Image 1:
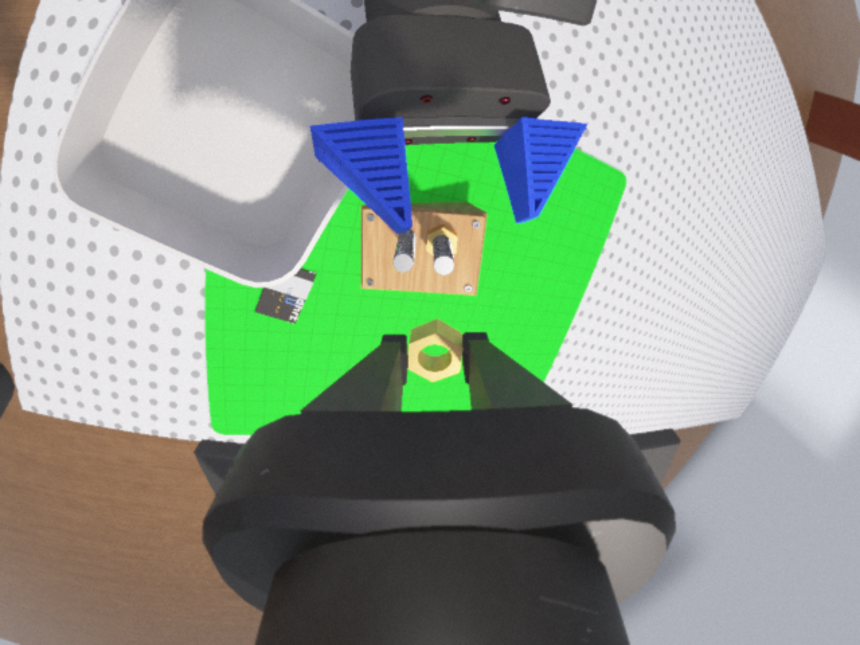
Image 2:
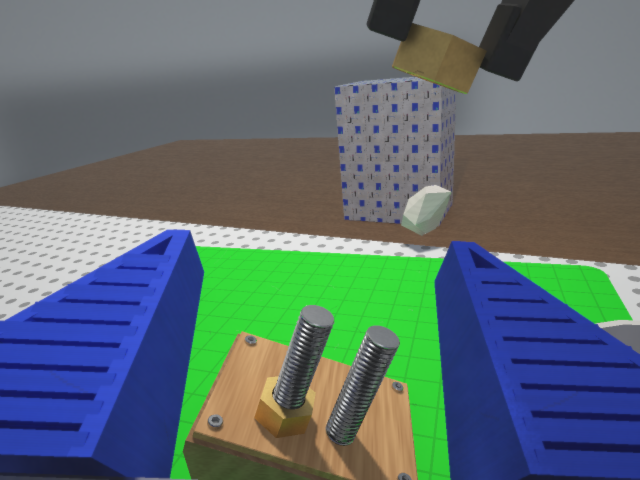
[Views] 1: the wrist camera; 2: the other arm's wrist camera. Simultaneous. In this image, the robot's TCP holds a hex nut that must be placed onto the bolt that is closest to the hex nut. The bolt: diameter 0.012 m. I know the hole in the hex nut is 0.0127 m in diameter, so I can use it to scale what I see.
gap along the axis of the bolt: 77.0 mm

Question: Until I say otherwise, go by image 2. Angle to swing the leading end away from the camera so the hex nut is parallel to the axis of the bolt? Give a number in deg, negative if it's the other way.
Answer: 1
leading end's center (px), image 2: [427, 80]
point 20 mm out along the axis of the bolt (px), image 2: [336, 263]
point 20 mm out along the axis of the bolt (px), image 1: [445, 280]
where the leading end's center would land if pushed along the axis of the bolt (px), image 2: [335, 318]
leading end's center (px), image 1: [435, 342]
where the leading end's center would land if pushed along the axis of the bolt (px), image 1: [433, 266]
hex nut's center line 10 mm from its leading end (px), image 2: [444, 39]
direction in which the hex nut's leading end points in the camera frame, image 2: [-0.32, 0.86, 0.40]
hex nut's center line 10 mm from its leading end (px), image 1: [434, 358]

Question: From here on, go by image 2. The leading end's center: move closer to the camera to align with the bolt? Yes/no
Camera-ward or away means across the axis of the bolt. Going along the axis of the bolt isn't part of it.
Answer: yes
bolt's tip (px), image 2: [318, 314]
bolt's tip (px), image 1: [443, 265]
